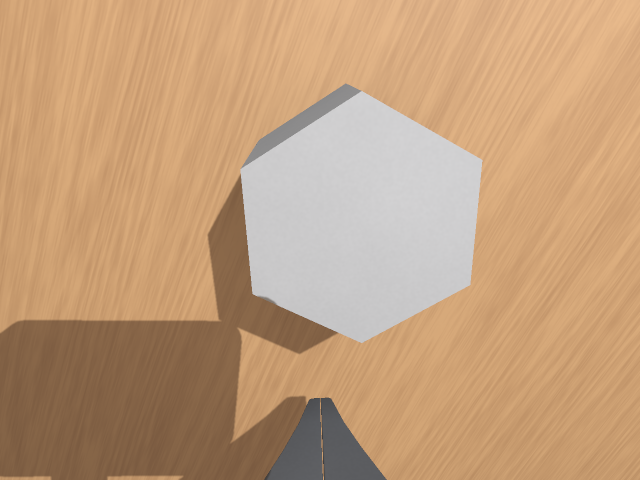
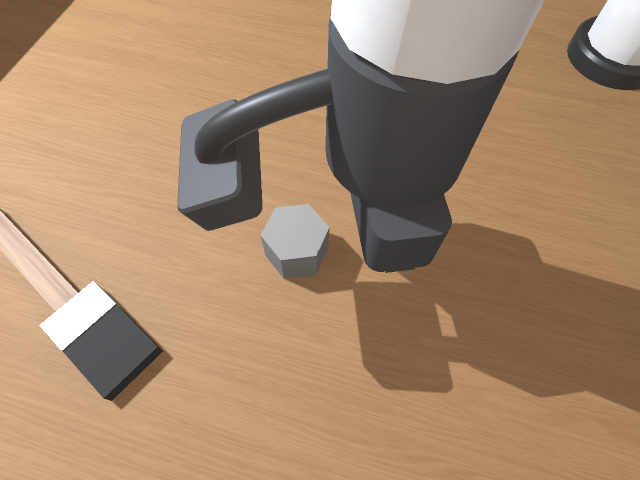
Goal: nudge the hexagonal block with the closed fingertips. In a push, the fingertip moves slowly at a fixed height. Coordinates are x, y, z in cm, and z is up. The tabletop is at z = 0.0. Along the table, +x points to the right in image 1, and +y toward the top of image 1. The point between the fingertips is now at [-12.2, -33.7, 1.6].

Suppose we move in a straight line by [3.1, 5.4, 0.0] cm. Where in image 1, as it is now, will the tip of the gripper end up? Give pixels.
[460, 205]

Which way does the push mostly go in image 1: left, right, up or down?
up

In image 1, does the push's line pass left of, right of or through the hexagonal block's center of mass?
Right of it

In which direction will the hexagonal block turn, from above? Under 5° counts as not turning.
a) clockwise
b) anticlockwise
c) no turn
b

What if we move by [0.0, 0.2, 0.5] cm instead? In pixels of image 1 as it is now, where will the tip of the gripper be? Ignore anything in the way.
[320, 409]

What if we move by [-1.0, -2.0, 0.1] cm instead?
[283, 463]
